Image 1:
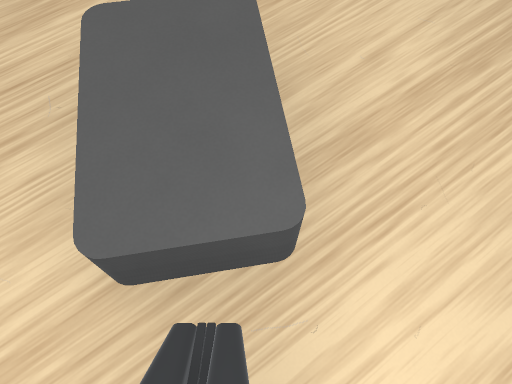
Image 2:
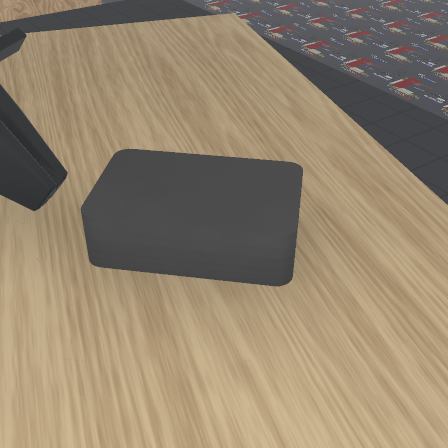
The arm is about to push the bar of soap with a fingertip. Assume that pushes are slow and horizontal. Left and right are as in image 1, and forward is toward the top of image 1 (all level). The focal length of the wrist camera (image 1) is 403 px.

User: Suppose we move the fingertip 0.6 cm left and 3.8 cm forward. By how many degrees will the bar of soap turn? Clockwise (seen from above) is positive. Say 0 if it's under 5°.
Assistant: 0

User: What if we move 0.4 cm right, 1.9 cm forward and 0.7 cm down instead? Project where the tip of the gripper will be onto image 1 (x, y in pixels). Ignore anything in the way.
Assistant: (231, 273)
